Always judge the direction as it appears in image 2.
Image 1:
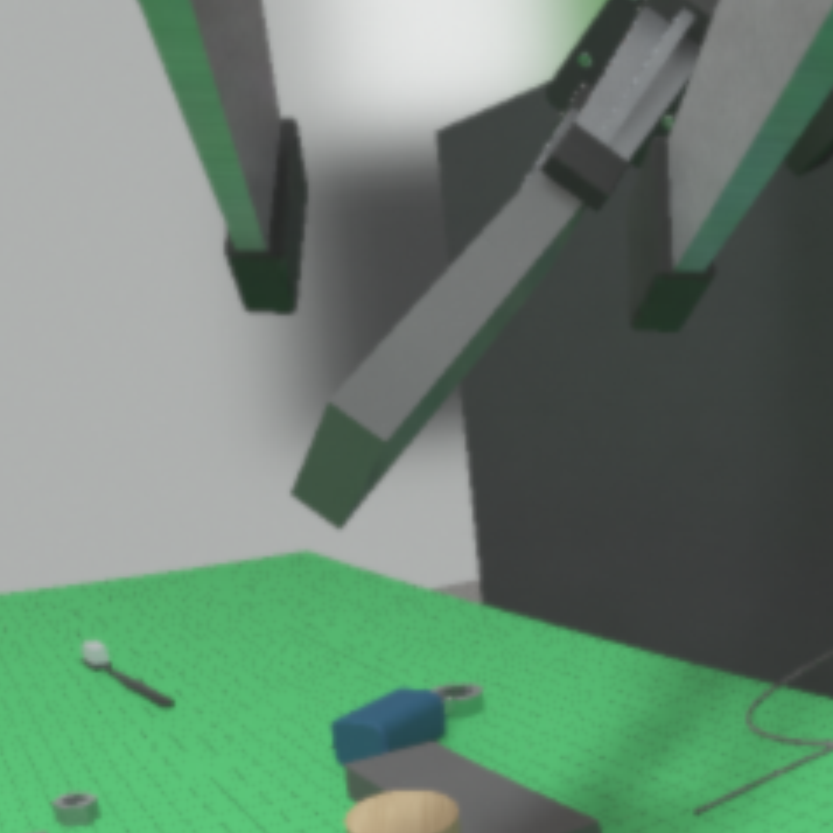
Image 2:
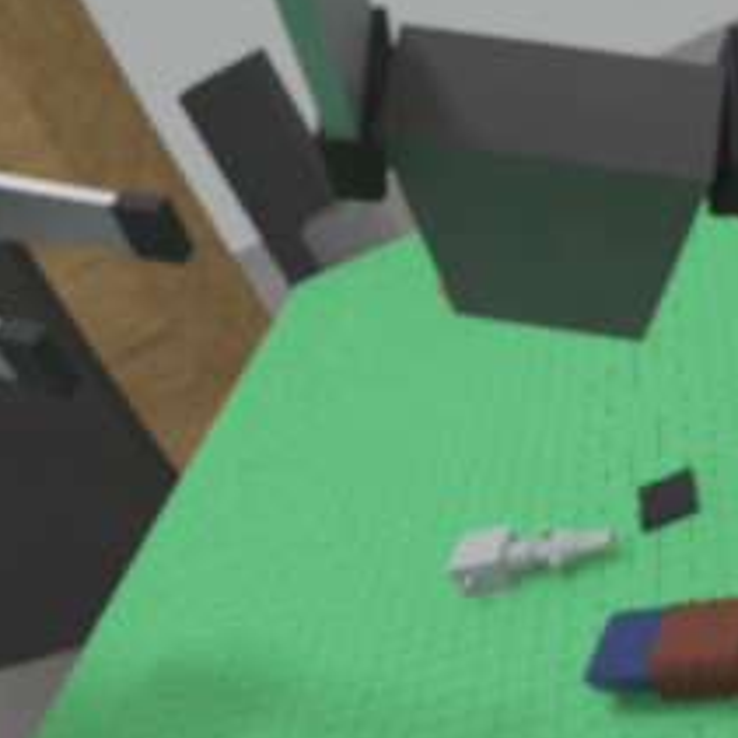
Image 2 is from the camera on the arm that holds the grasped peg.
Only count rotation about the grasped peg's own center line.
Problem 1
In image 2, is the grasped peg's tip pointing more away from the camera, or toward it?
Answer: Away
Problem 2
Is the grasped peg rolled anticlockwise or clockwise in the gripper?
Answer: Clockwise
